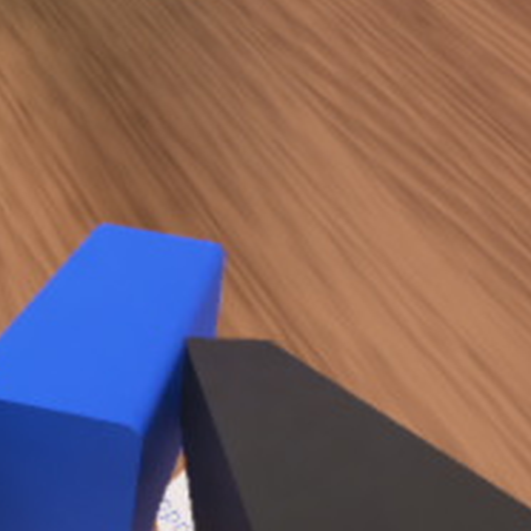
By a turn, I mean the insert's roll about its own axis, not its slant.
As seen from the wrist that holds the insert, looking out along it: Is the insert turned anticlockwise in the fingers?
No
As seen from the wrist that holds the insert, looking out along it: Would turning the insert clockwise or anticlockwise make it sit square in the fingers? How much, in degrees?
Anticlockwise, 6 degrees
